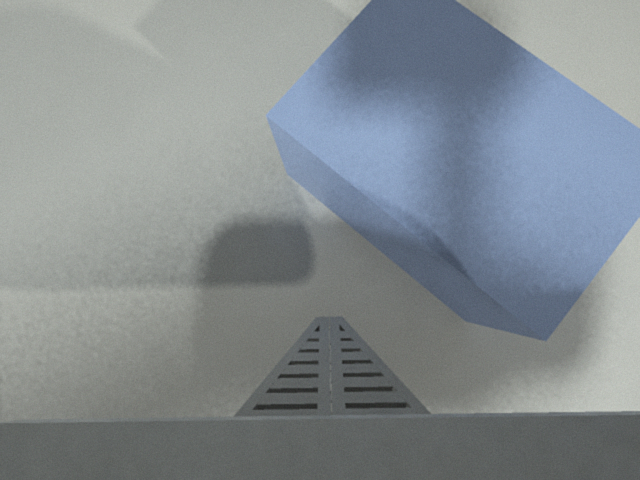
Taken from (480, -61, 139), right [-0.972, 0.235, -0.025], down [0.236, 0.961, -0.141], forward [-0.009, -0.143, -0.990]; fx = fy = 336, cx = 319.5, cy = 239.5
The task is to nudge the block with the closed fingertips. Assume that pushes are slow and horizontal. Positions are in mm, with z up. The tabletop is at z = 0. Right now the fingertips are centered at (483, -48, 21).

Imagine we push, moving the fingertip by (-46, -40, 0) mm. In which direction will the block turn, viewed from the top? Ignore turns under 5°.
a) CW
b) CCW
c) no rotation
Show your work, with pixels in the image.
The push goes from (329, 325) to (427, 182).
In the image, it goes mostly up.
The center of mass is at (439, 168). Projected to the push's height, it's at (436, 172).
The push's line passes through the center of mass.
Pushing up, through the center of mass, slides it with almost no turn.
Answer: c
